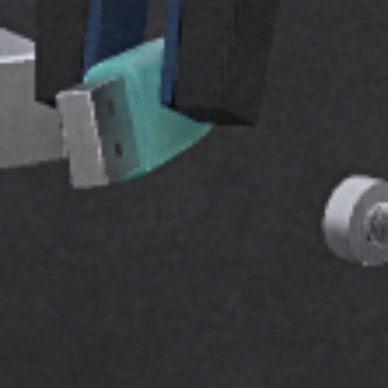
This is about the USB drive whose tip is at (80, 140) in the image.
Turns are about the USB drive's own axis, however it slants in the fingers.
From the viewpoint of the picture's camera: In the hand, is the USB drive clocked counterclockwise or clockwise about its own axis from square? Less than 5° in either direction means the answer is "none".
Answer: Counterclockwise
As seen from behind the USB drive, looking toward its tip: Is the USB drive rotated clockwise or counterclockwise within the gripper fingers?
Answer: Clockwise
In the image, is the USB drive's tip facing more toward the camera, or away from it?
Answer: Toward
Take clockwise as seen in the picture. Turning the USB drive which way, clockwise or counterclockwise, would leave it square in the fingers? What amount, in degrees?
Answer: 9° clockwise
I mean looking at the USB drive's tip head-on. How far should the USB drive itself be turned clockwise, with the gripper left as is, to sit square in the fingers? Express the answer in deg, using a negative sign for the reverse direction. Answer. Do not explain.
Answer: 9
